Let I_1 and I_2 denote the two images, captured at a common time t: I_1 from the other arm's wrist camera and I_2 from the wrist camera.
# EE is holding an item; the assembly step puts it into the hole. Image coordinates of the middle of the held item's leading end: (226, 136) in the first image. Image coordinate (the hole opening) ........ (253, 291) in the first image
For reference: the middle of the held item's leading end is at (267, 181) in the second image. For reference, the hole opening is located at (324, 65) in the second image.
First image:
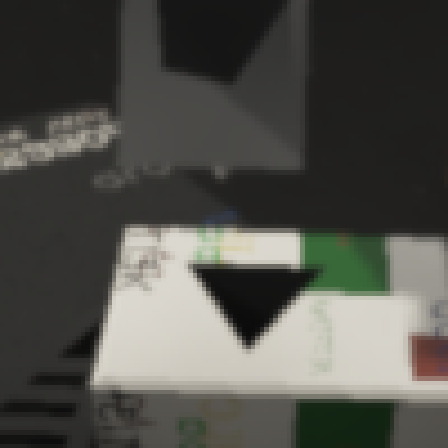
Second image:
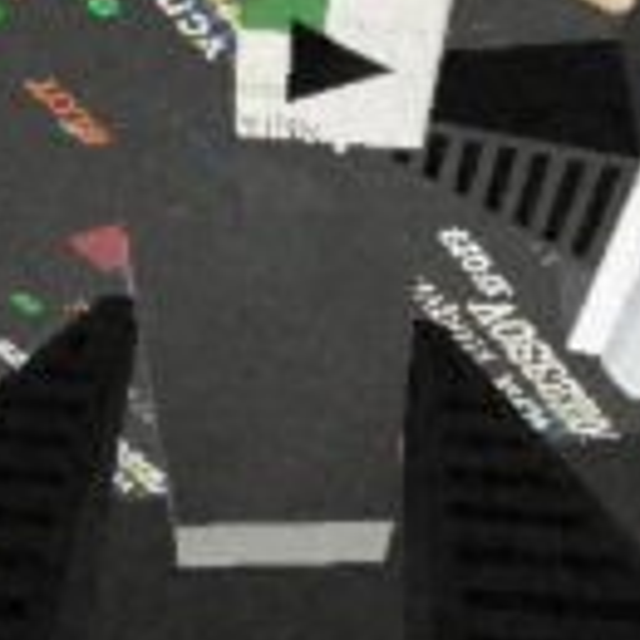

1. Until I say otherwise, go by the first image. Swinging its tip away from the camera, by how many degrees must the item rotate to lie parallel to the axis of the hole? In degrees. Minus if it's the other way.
-6.1

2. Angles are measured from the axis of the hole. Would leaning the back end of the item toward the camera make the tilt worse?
Yes
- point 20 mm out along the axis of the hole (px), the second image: (316, 196)
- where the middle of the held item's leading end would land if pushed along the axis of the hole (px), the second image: (277, 79)
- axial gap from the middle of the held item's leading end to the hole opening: 15.9 mm
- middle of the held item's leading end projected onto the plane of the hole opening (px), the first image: (227, 256)
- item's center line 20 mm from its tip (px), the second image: (274, 334)
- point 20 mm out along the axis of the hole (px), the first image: (254, 135)
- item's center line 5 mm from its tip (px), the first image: (225, 97)

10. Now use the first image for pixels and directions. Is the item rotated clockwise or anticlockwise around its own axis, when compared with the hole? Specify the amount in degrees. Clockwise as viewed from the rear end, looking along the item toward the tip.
anticlockwise, 0.1 deg

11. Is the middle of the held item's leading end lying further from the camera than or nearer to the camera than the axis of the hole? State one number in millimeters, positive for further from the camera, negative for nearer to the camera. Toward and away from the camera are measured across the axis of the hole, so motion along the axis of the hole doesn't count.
5.7

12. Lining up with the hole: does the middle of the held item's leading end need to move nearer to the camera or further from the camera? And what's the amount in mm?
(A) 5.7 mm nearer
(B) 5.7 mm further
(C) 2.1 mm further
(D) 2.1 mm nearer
A

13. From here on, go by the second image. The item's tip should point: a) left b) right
b
